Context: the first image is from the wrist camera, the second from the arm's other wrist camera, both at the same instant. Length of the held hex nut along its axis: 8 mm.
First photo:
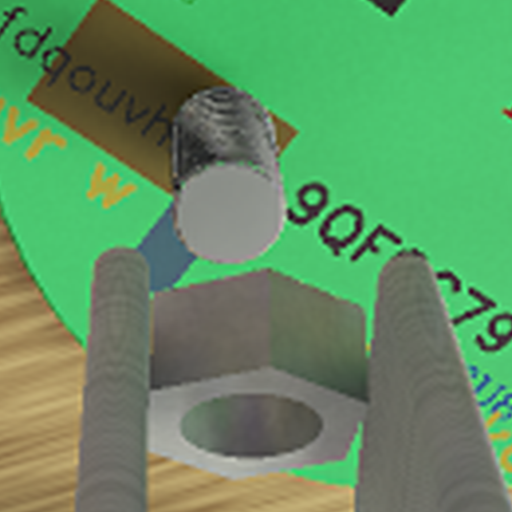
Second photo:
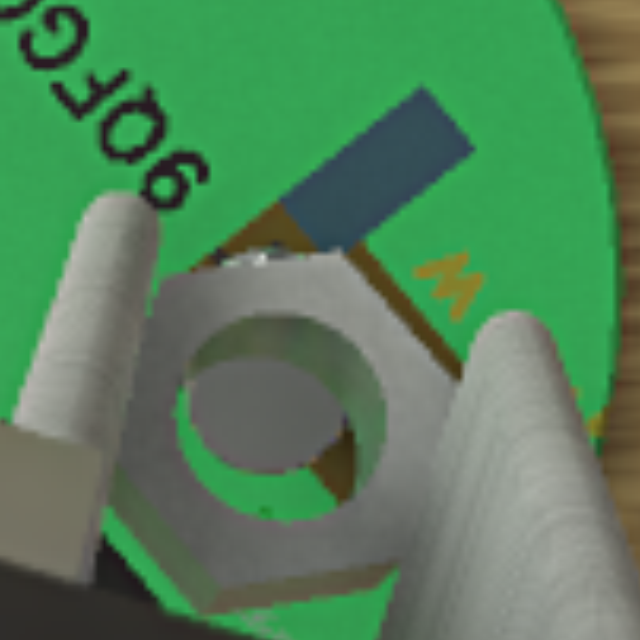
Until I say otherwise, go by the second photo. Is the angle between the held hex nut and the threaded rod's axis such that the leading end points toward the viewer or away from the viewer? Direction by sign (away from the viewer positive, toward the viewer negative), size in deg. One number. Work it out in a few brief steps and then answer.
Leading end at (257,454)
10 mm back along its center line: (286,408)
If it were straight, that would be at (255,515)
The difference has a component of 99.7 px toward the viewer
At about 19.56 px/mm, that's 99.7 / 19.56 = 5.1 mm
Its rear end leans asin(5.1 / 10) = 31° that way, so its leading end points away from the viewer
So: 31

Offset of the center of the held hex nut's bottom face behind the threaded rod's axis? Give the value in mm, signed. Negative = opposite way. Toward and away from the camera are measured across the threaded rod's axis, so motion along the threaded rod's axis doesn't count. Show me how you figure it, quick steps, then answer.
The second photo: leading end at (257,454), threaded rod at (267,399)
The first photo: leading end at (249,328), threaded rod at (229,215)
Let g be the gap along the axis, d the offset away from the second photo's camera, and s the offset to the right in the second photo
s ≈ -0.4 mm
In the second photo it looks 2.9 mm out along the axis: 0.28 g + 0.96 d = 2.9
In the first photo it looks 8.8 mm out along the axis: 0.41 g - 0.91 d + 0.11 s = 8.8
Solving: g = 17.2 mm, d = -2.0 mm
So: -2.0
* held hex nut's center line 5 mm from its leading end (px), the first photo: (250,385)
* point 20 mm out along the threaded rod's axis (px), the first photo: (239,323)
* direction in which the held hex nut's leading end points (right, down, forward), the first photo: [0.04, -0.87, 0.49]
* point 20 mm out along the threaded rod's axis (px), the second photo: (264,506)
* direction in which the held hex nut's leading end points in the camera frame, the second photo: [-0.09, 0.36, 0.93]
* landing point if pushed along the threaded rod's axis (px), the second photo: (261,366)
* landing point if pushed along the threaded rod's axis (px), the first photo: (239,234)

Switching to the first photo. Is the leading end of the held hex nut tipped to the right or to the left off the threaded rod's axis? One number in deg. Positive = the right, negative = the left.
4

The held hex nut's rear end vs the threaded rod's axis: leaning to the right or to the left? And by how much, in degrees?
4 deg left
